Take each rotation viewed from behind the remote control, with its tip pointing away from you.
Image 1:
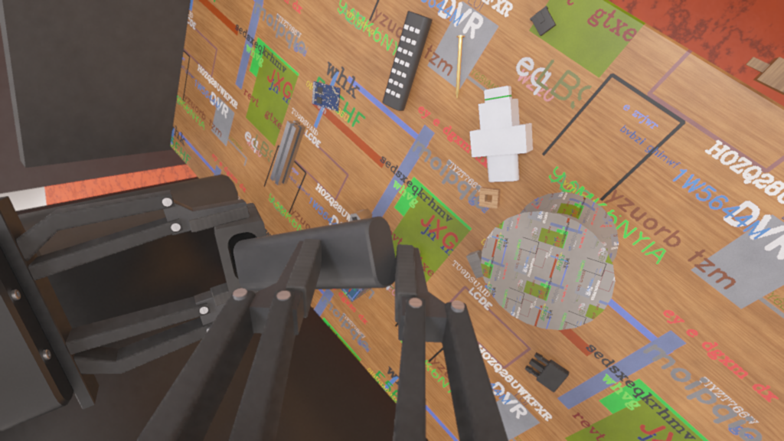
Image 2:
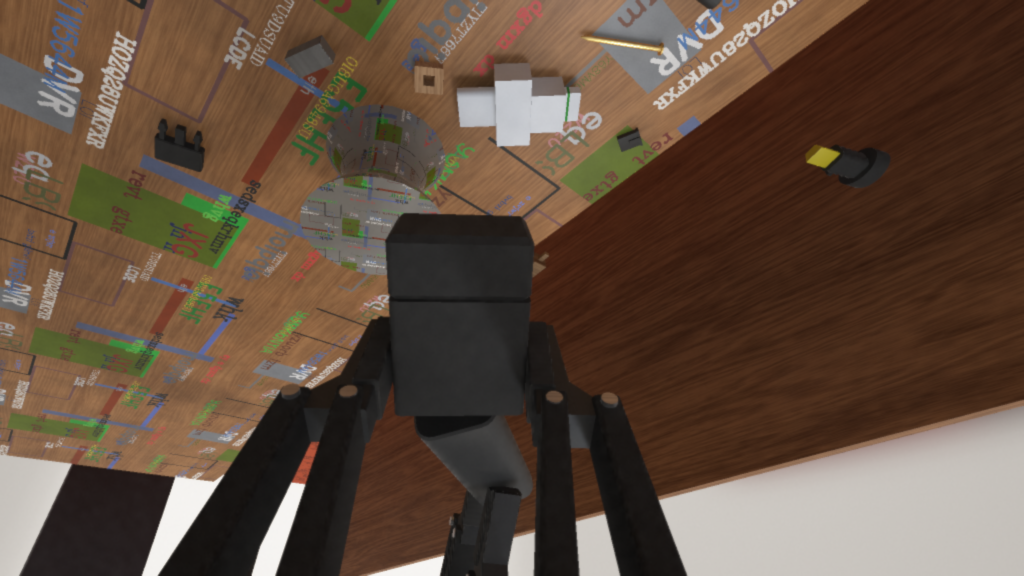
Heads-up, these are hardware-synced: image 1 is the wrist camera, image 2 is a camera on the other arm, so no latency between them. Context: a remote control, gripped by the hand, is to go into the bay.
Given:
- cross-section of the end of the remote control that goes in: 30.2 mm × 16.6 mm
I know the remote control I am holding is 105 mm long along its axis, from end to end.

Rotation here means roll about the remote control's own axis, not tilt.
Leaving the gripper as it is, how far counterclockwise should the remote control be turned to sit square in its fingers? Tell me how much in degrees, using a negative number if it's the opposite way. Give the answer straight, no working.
-21

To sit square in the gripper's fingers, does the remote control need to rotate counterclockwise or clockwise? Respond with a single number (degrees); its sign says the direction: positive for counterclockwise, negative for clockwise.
-21
